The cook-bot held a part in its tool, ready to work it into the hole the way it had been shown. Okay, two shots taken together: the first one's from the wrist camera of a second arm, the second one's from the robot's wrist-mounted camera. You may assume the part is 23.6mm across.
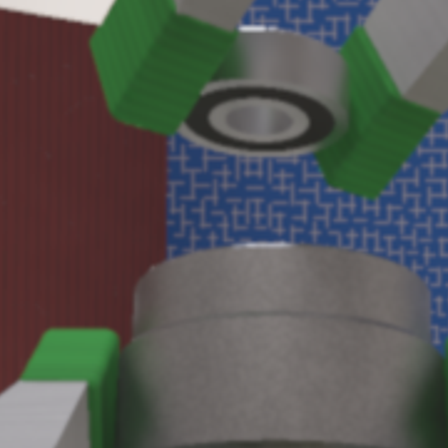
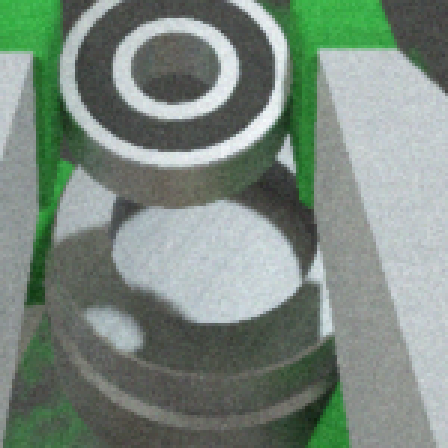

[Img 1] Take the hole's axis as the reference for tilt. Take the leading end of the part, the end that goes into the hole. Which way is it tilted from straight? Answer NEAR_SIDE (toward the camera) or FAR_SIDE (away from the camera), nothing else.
FAR_SIDE
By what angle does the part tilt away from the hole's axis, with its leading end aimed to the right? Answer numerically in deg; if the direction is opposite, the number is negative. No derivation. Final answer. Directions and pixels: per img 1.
-1
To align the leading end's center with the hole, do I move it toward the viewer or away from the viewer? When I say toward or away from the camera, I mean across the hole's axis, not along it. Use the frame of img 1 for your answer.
Away
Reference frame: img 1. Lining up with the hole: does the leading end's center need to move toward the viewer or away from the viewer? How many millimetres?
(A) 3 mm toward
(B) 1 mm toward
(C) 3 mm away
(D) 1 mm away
C
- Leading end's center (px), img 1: x=259, y=120
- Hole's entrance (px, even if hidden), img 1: x=283, y=295
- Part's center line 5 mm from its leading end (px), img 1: x=260, y=86
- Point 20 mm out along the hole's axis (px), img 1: x=285, y=152
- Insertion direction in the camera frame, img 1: [0.00, 0.94, -0.33]
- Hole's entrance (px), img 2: x=214, y=227
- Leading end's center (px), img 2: x=175, y=108
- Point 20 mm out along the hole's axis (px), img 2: x=217, y=125
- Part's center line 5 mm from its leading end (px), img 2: x=175, y=80
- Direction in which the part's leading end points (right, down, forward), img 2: [-0.04, 0.65, 0.76]
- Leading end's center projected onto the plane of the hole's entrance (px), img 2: x=176, y=229
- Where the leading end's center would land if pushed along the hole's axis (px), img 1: x=255, y=288
